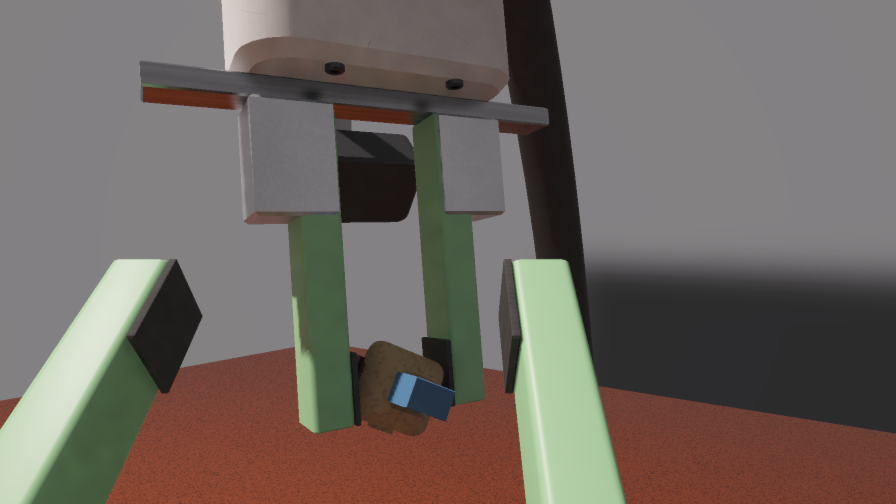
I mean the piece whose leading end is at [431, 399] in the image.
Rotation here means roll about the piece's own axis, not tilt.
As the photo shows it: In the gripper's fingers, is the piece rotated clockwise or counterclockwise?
clockwise
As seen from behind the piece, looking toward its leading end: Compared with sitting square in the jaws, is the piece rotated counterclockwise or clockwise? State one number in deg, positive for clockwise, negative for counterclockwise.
-27.0
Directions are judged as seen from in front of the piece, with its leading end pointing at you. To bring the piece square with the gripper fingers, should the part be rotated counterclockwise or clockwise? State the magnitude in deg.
counterclockwise, 27.0°
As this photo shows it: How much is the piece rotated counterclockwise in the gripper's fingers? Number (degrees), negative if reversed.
-27.0
